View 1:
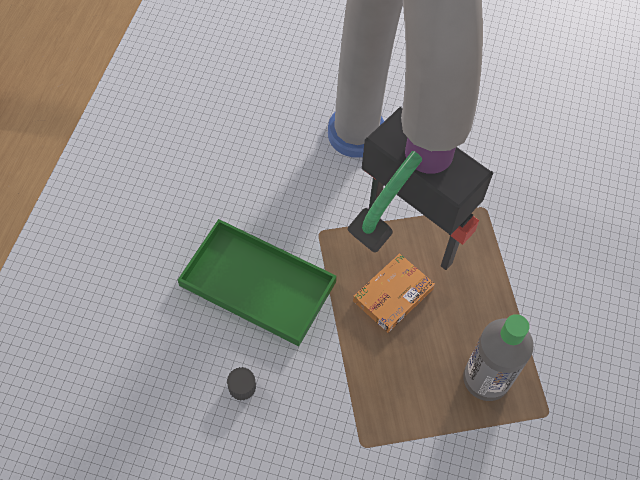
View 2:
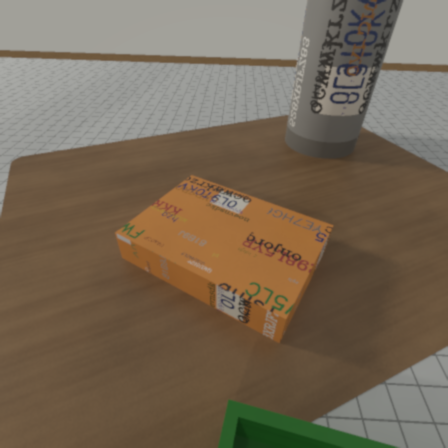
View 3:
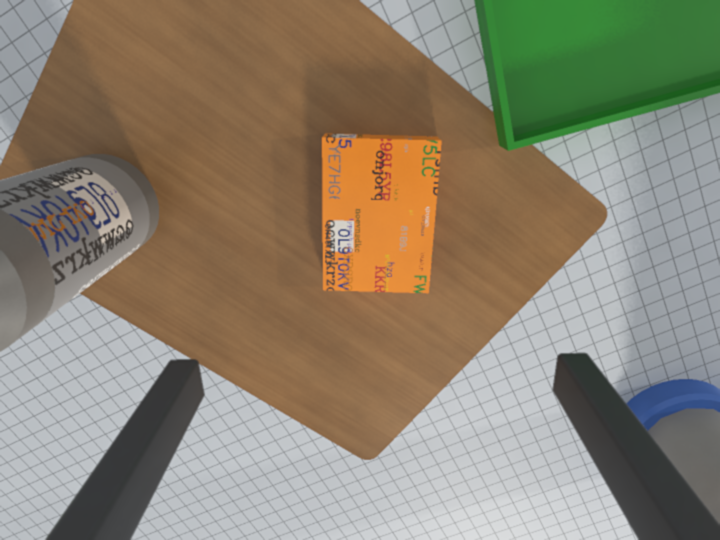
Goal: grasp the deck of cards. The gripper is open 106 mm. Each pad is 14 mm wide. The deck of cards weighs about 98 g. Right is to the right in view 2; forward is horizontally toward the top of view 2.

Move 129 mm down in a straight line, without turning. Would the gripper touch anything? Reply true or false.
false
